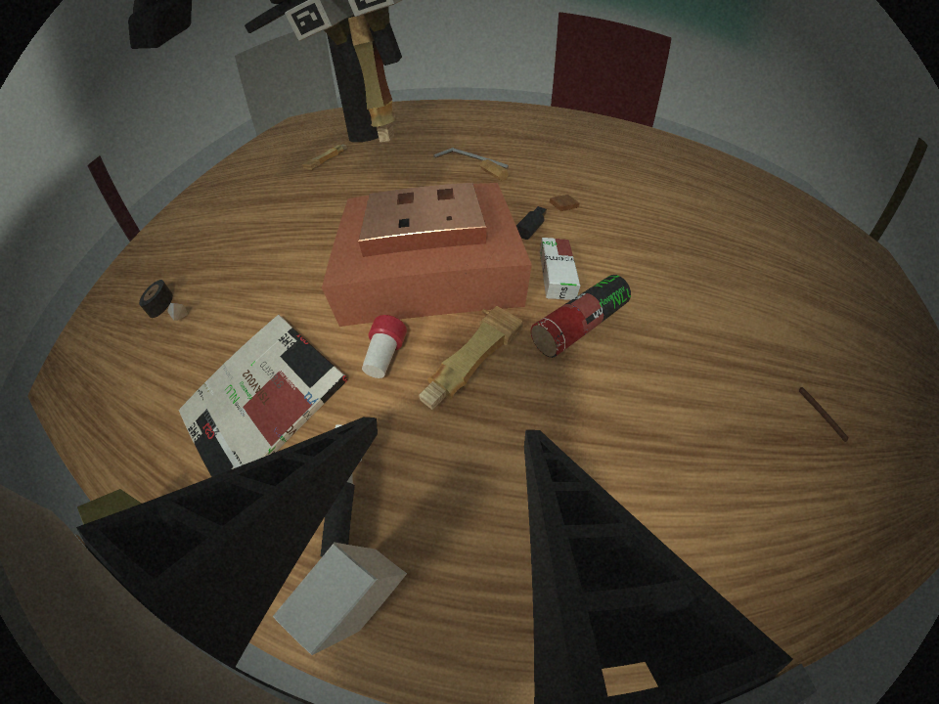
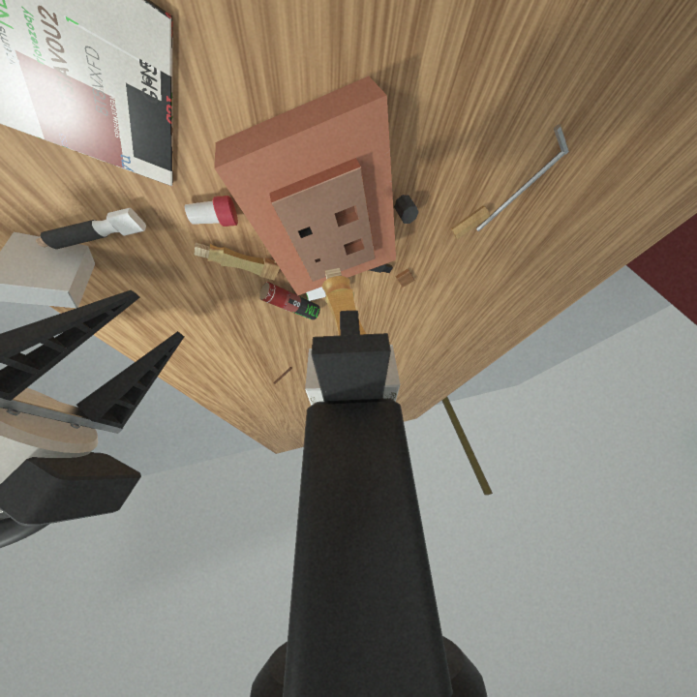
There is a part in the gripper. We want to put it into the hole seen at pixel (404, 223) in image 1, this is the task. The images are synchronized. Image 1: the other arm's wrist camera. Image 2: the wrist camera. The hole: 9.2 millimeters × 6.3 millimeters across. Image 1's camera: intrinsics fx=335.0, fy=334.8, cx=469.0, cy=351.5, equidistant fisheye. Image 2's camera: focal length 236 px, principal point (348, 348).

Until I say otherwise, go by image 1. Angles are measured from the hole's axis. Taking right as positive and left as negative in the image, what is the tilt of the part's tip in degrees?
3°

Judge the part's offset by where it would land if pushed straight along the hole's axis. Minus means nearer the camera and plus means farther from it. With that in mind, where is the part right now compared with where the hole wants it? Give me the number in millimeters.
+10.8 mm

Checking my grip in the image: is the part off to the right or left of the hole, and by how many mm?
Left, 2.1 mm

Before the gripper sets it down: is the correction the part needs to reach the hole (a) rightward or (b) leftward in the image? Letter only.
a

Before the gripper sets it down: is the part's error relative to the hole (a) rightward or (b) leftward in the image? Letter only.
b
